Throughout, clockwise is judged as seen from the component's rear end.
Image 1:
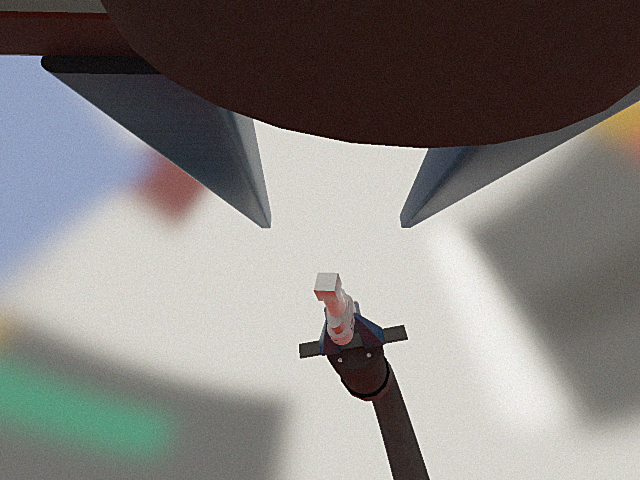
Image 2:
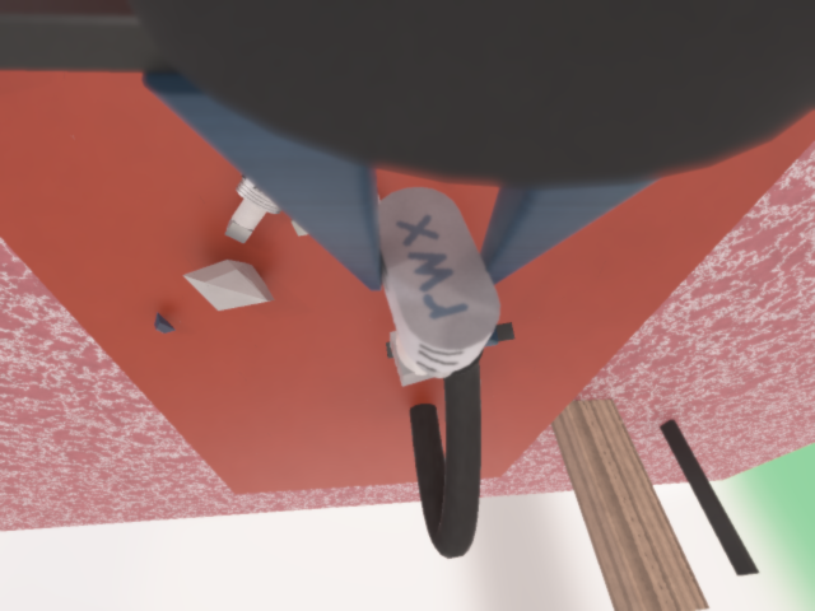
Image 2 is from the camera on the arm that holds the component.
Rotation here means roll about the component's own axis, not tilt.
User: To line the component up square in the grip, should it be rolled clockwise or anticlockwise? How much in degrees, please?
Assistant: 16° clockwise
